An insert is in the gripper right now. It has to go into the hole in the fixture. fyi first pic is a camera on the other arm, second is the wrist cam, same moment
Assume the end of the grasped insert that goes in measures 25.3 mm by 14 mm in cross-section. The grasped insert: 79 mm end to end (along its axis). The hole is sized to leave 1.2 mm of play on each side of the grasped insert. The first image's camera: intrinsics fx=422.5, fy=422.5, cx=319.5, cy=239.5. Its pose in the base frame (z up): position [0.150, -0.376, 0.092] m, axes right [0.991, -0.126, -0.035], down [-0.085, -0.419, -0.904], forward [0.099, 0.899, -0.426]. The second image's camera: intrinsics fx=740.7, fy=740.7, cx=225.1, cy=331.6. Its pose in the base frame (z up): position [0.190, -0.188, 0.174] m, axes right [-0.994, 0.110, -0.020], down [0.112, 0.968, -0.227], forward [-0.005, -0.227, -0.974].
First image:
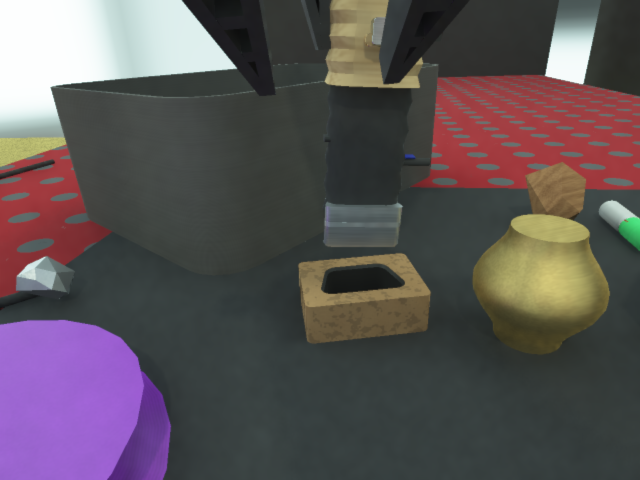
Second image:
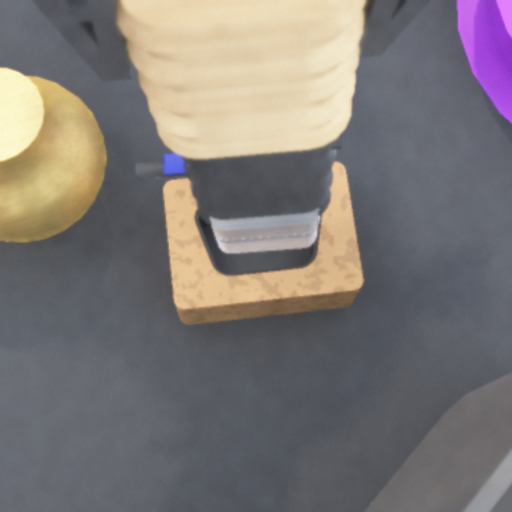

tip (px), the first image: (358, 238)
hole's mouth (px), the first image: (360, 277)
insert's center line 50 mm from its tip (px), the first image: (370, 87)
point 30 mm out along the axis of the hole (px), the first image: (360, 198)
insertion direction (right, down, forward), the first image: [0.03, 0.90, 0.43]
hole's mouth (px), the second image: (261, 233)
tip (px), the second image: (265, 220)
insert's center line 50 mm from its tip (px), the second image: (251, 90)
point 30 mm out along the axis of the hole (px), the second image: (265, 177)
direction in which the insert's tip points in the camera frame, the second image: [0.09, 0.22, 0.97]
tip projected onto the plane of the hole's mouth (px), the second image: (263, 243)
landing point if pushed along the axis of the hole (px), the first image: (358, 274)
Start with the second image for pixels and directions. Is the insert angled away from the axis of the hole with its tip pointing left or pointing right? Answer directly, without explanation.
right
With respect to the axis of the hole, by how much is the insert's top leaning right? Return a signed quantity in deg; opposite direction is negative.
-4.1
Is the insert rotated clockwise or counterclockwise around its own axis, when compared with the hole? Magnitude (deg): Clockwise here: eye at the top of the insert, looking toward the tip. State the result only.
clockwise, 3.4°
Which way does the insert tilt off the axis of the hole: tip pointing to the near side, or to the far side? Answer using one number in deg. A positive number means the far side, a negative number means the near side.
0.7
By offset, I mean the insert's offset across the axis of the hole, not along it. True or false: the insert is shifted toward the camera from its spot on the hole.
True
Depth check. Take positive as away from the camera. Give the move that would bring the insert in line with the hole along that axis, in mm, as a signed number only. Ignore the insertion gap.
+2.3
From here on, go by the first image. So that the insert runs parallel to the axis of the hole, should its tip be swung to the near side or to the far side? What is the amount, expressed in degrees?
far side, 0.8°
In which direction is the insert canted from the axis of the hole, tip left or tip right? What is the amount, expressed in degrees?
left, 4.1°
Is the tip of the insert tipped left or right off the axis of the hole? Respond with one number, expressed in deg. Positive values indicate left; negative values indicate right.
4.1
